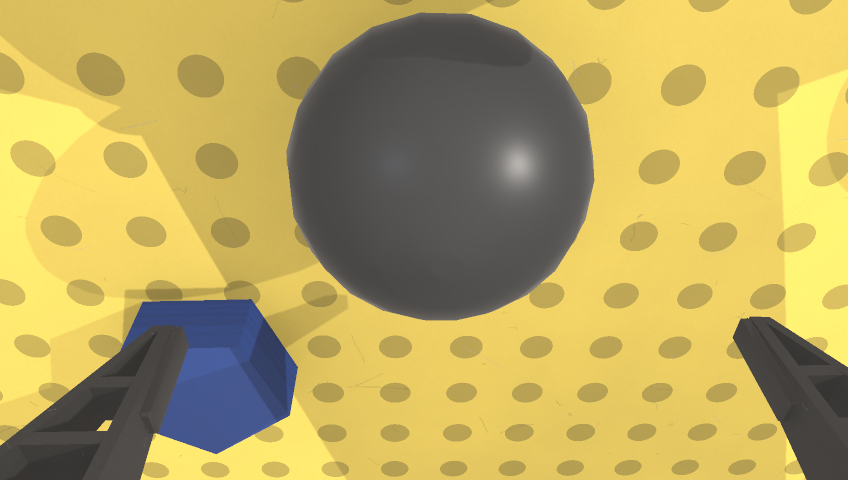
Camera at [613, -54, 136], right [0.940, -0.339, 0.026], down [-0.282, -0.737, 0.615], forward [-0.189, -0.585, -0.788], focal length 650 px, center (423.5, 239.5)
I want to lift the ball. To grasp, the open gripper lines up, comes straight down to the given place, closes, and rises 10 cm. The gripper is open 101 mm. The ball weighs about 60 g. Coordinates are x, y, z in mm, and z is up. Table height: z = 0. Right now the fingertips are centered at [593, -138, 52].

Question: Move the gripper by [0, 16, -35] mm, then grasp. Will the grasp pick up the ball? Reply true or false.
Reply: true
